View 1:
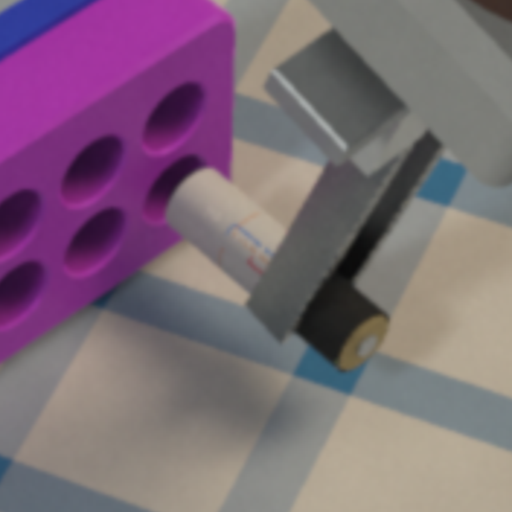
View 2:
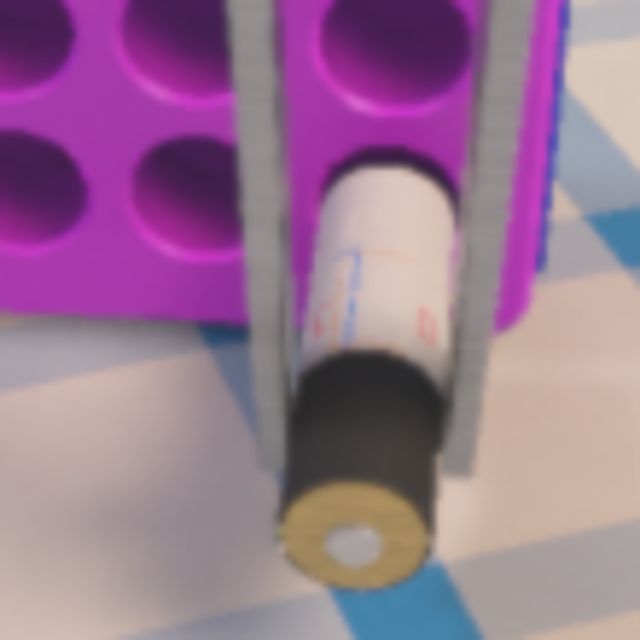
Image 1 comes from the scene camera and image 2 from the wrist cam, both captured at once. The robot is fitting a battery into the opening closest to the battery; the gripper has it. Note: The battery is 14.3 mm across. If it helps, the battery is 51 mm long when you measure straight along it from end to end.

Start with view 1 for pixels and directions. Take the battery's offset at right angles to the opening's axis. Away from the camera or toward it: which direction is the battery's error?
Toward the camera.
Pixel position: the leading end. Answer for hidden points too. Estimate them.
(191, 197)
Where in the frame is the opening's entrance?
(175, 190)
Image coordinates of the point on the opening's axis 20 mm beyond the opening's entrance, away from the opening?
(241, 246)
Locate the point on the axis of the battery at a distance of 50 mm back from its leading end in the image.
(364, 343)
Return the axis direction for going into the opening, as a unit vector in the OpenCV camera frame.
[-0.63, -0.61, 0.47]
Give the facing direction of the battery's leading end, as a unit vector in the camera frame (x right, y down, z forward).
[-0.63, -0.61, 0.47]
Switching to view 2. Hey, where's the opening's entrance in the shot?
(389, 210)
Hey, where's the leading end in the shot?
(387, 220)
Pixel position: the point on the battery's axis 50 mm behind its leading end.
(354, 538)
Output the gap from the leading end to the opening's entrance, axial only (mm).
4.9 mm
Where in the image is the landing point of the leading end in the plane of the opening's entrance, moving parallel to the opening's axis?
(389, 195)
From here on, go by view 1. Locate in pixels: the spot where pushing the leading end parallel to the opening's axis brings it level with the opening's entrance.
(175, 183)
